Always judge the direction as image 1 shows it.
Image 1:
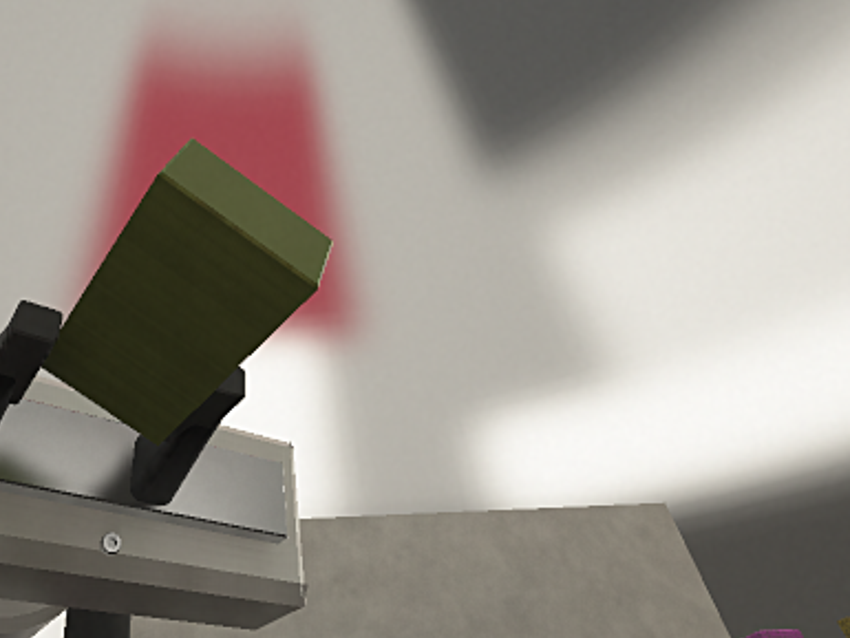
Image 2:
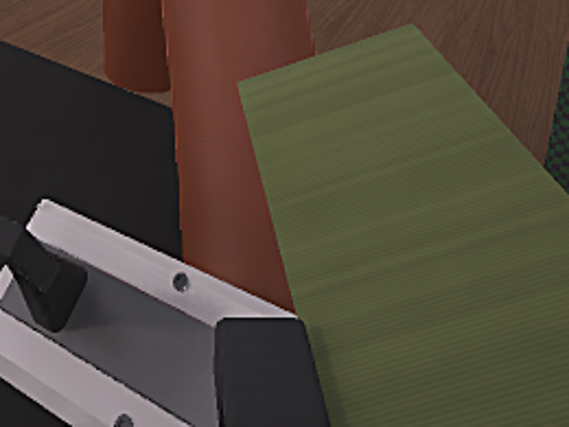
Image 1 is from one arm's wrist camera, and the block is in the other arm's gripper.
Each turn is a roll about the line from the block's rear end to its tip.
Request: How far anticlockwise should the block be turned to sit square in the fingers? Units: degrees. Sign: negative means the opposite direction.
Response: 21
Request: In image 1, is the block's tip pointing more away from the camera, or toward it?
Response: Toward
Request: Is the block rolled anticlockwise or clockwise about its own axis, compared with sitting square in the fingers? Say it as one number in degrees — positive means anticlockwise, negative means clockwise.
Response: -21
